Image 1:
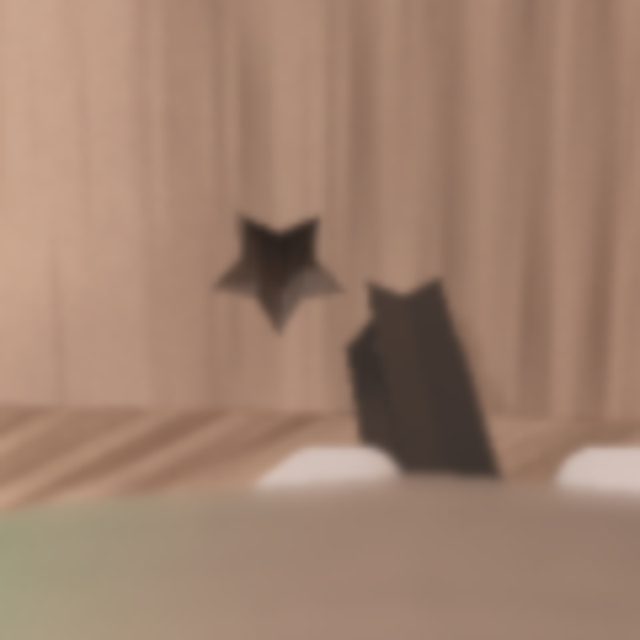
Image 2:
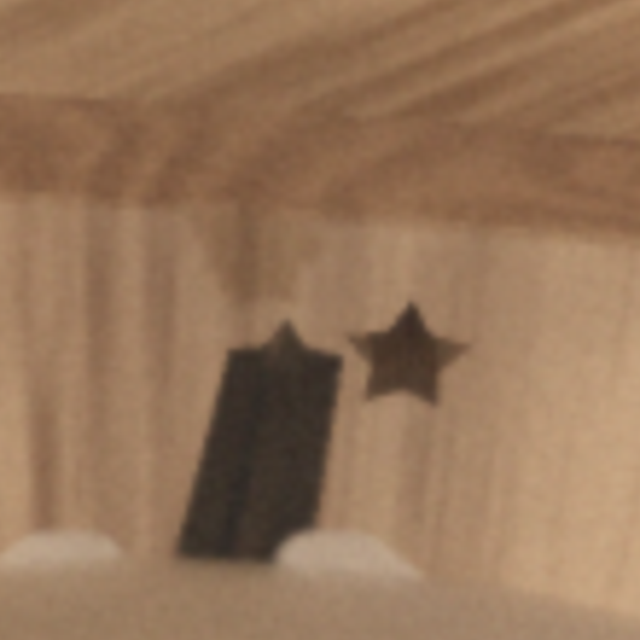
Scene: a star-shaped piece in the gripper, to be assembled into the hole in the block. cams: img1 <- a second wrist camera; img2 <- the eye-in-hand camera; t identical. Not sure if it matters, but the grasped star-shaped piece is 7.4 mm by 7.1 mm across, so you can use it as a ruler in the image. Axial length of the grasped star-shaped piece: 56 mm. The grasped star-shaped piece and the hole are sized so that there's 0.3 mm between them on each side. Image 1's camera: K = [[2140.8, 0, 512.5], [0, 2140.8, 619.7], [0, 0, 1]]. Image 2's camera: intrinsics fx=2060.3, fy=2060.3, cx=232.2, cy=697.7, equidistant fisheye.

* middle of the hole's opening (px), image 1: (278, 269)
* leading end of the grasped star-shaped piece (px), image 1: (403, 325)
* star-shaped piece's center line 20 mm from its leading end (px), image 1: (433, 457)
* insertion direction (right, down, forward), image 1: [-0.06, -0.48, 0.88]
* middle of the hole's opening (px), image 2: (406, 359)
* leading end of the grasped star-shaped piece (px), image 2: (286, 367)
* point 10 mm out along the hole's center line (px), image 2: (407, 436)
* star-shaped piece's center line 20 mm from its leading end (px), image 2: (249, 539)
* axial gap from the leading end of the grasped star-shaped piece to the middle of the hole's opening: 5.2 mm
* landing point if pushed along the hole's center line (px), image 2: (289, 328)
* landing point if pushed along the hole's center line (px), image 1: (402, 296)
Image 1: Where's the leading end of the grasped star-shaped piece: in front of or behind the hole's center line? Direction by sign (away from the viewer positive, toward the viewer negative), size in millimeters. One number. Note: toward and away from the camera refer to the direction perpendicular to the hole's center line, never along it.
1.5
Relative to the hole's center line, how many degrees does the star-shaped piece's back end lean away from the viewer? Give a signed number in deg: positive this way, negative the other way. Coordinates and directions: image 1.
0
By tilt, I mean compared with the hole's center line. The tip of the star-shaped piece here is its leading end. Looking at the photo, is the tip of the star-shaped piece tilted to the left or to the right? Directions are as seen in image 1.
To the left.
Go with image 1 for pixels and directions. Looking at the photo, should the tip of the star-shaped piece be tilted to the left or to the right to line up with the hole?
To the right.
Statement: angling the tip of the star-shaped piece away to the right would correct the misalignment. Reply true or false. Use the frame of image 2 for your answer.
false
